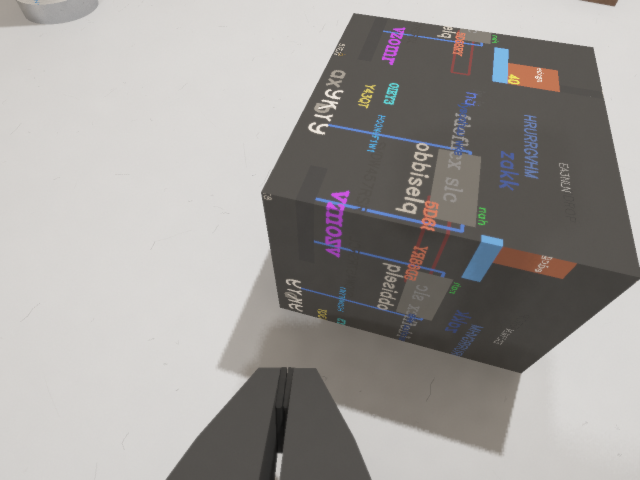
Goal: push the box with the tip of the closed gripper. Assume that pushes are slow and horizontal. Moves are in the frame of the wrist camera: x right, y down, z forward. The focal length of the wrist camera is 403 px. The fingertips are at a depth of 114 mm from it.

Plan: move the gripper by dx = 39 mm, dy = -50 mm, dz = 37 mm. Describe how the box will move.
It slides along with almost no turn.
